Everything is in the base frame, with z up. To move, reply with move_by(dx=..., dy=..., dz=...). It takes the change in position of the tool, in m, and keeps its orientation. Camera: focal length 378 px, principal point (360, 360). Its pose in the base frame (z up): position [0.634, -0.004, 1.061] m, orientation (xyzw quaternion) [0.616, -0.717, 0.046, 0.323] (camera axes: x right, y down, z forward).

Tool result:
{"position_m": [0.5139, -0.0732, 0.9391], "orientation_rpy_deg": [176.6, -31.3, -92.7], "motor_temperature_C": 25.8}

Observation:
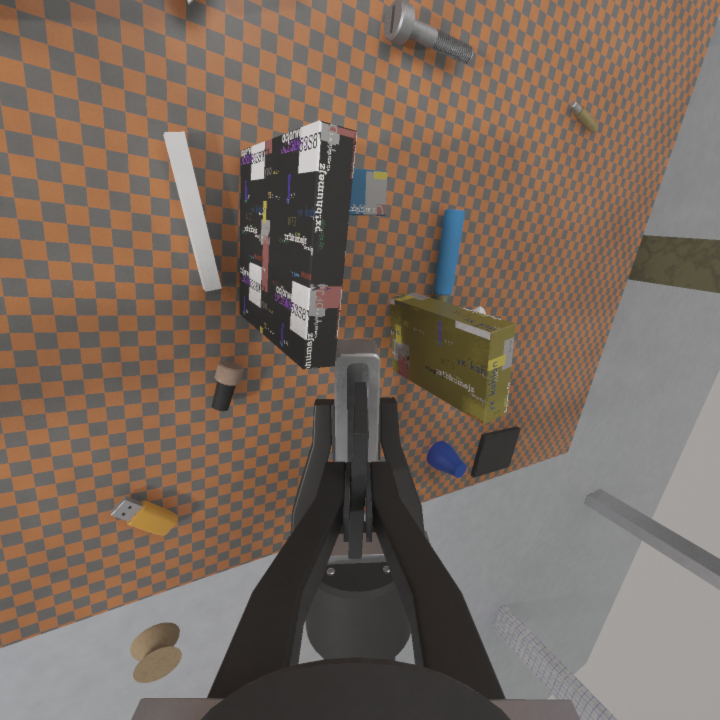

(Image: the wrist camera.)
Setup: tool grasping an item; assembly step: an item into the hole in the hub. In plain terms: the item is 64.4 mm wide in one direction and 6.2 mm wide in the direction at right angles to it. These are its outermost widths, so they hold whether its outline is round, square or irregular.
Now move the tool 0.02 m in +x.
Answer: move_by(dx=0.0200, dy=0.0000, dz=0.0000)
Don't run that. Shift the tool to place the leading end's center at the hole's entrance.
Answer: move_by(dx=0.0074, dy=-0.0005, dz=-0.0007)
